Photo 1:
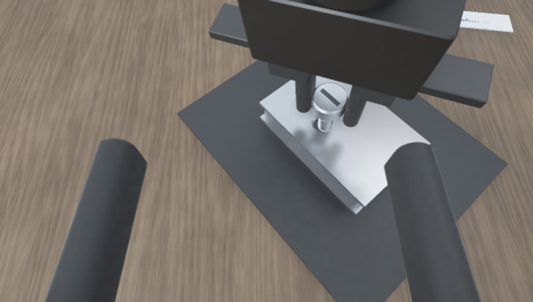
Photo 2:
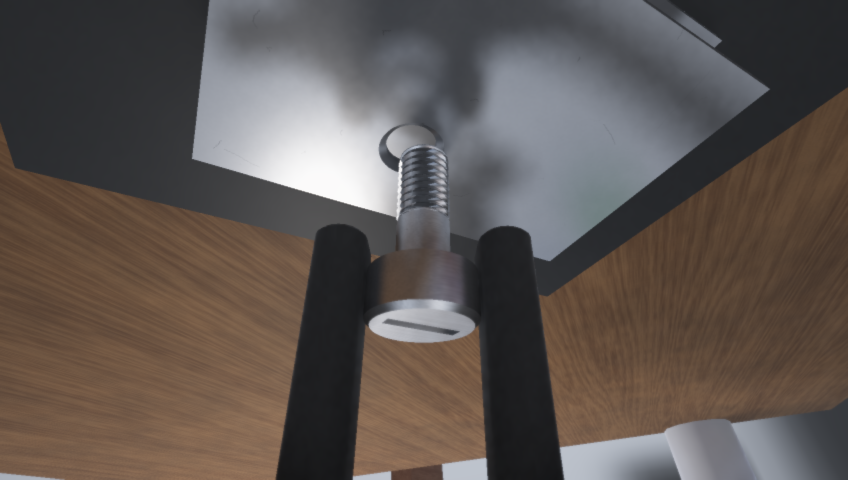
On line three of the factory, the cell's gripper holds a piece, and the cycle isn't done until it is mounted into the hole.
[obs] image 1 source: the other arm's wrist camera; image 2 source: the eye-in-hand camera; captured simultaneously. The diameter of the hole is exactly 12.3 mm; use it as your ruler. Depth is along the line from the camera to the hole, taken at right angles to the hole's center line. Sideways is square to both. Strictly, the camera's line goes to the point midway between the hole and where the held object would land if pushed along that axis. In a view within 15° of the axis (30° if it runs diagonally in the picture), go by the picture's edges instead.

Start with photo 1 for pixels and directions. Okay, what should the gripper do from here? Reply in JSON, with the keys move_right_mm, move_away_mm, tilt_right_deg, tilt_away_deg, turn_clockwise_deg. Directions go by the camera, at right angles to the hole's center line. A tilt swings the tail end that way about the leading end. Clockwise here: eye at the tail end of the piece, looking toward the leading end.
{"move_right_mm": -2.9, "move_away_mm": 1.7, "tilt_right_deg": 4, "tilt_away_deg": 7, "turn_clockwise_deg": 0}
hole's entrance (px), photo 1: (321, 123)
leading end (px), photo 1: (325, 125)
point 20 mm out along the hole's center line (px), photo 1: (326, 108)
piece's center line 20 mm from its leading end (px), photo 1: (327, 113)
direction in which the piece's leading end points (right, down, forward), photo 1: [0.11, 0.34, 0.93]
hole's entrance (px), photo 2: (411, 150)
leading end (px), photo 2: (424, 159)
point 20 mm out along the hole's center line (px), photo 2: (415, 212)
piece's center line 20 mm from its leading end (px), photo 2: (423, 230)
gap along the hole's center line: 1.8 mm
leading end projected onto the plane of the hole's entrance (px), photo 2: (423, 154)
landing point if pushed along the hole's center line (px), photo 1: (324, 126)
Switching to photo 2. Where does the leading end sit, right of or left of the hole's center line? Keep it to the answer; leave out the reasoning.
right
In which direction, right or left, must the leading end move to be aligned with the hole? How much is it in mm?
2.8 mm left
